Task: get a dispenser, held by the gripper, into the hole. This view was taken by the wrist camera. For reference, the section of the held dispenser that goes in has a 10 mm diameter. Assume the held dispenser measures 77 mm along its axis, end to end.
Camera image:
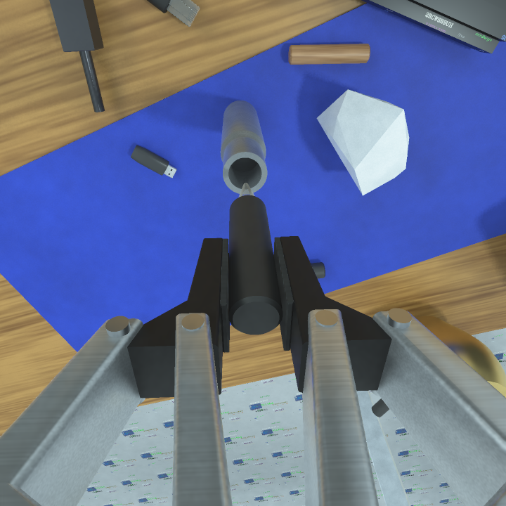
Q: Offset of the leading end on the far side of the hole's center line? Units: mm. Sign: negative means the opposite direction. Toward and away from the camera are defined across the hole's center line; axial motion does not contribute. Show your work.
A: Leading end at (245, 185), hole at (245, 173)
Gap along the axis ≈ 10.7 mm
Pushed straight in, it lands at (245, 175)
Its miss has a component of 1.7 px away from the camera
Scale that way ≈ 2.15 px/mm
Offset = 1.7 / 2.15 = 0.8 mm
=> 0.8
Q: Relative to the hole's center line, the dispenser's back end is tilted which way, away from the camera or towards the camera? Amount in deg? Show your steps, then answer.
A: Leading end at (245, 185)
50 mm back along its center line: (251, 255)
If it were straight, that would be at (251, 248)
The difference has a component of 6.4 px away from the camera
At about 2.74 px/mm, that's 6.4 / 2.74 = 2.3 mm
Its back end leans asin(2.3 / 50) = 3° that way, so its leading end points towards the camera
=> away, 3 degrees
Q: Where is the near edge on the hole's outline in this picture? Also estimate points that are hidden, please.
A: (243, 157)
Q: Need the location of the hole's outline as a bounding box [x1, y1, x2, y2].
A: [228, 157, 261, 189]
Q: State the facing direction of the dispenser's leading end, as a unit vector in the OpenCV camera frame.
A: [-0.03, -0.57, 0.82]
